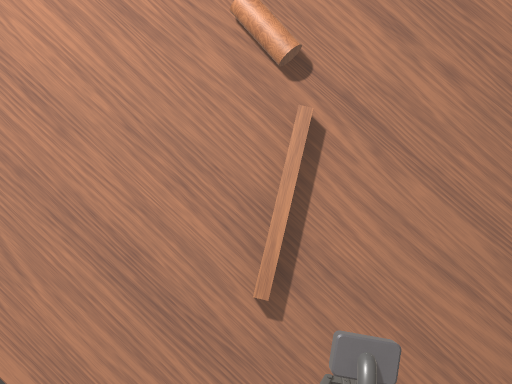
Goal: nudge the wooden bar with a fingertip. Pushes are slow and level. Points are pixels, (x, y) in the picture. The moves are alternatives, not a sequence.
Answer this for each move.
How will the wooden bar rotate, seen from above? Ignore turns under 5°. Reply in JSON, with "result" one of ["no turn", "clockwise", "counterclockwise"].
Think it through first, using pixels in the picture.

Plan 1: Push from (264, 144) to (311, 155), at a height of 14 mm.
Center of mass: (283, 202)
Looking along the push, its line passes 57 mm left of the center of mass.
Pushing on the left turns it clockwise.
Answer: {"result": "clockwise"}

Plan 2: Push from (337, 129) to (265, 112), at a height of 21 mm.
Center of mass: (283, 202)
Looking along the push, its line passes 91 mm right of the center of mass.
Pushing on the right turns it counterclockwise.
Answer: {"result": "counterclockwise"}

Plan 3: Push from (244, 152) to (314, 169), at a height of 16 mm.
Center of mass: (283, 202)
Looking along the push, its line passes 43 mm left of the center of mass.
Pushing on the left turns it clockwise.
Answer: {"result": "clockwise"}
